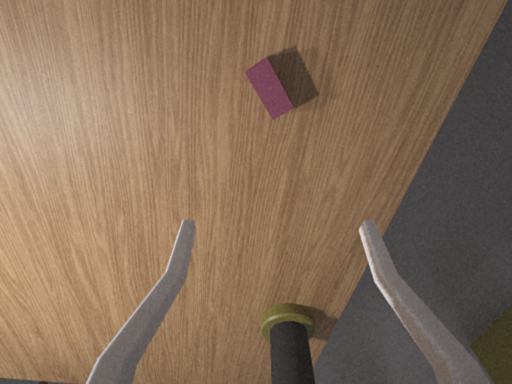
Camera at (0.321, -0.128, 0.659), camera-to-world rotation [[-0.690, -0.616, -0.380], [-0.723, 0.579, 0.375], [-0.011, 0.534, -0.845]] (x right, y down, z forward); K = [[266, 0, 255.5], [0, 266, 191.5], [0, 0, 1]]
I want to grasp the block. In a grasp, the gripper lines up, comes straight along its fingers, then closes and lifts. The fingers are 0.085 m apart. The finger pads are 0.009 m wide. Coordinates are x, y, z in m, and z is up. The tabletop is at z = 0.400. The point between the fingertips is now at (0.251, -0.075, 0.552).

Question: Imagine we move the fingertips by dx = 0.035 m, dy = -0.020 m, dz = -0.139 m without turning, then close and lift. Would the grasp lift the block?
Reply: Yes

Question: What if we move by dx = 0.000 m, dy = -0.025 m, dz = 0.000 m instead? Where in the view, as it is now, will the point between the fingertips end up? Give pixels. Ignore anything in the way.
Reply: (317, 197)

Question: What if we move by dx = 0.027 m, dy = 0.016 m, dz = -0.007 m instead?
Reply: (219, 204)

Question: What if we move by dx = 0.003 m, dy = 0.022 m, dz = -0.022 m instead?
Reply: (245, 219)

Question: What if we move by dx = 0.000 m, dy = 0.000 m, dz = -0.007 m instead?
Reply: (277, 217)

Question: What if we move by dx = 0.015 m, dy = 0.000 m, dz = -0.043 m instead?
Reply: (257, 168)

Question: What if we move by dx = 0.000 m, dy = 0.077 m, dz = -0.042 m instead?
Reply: (198, 244)
